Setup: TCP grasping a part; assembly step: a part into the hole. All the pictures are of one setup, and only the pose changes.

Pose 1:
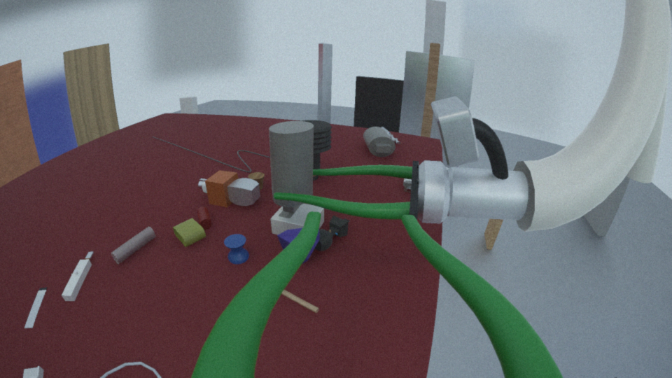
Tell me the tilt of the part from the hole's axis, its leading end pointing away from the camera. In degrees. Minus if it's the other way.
-1
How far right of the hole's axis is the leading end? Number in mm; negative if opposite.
4.5

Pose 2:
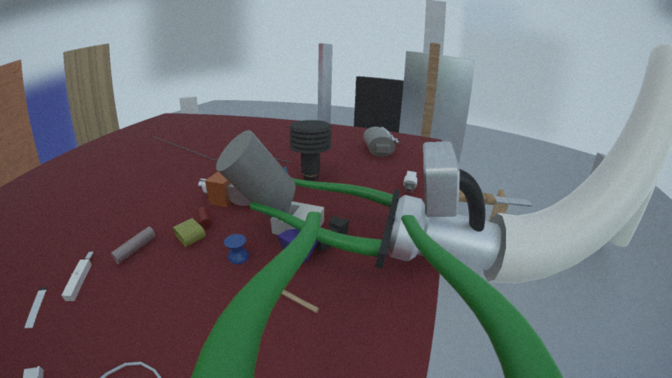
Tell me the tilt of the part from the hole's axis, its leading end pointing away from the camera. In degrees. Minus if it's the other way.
14
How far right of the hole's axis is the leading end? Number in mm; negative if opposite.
-2.4
